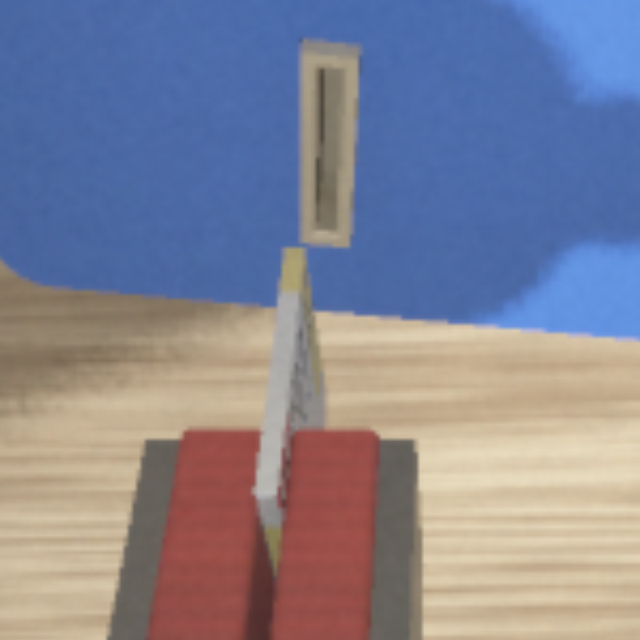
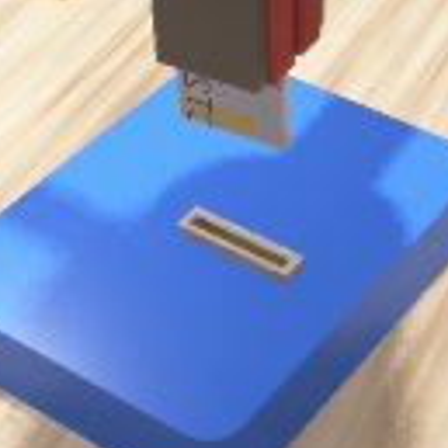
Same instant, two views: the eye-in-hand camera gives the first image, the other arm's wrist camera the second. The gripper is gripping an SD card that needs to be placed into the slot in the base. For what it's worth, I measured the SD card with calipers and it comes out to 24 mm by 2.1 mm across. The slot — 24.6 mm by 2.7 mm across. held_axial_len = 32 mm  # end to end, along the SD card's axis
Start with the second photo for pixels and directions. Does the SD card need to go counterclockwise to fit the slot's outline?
No
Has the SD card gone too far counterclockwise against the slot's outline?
Yes
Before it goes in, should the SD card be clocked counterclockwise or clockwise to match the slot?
clockwise
